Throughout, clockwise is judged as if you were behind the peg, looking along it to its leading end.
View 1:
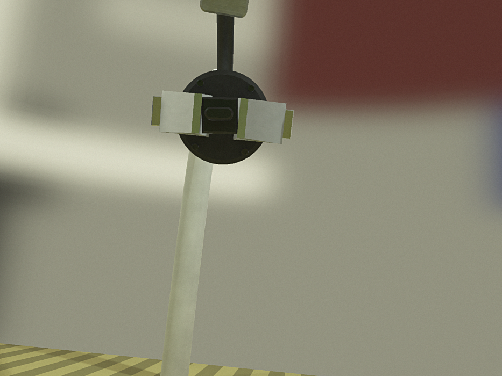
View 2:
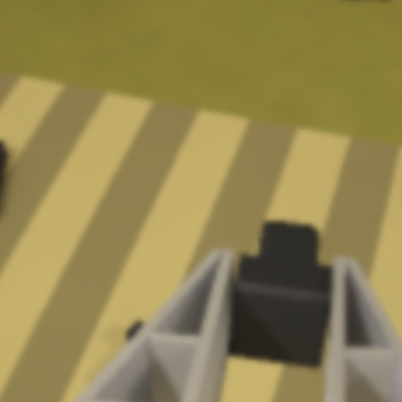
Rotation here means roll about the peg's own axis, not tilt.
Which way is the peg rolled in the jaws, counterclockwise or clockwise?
Clockwise
